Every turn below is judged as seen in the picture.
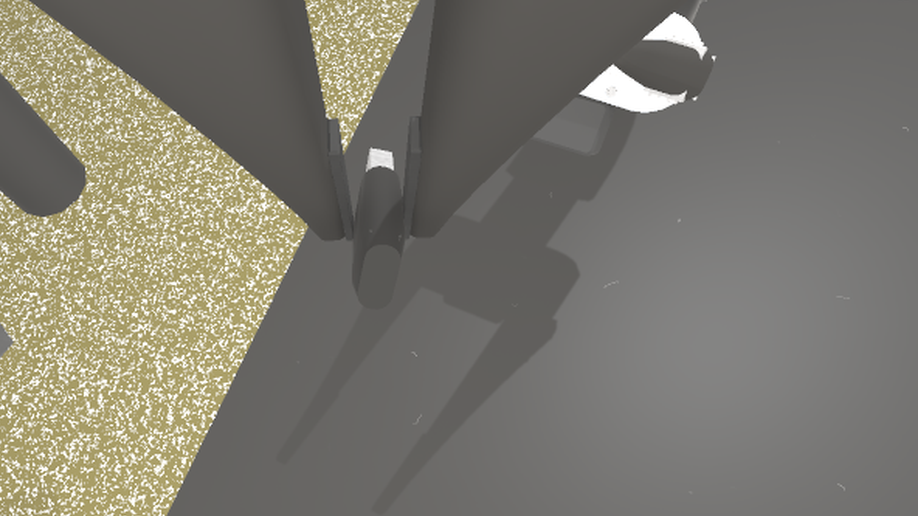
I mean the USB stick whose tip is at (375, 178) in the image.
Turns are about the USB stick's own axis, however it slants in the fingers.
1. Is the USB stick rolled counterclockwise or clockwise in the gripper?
clockwise

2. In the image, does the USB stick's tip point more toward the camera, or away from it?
away
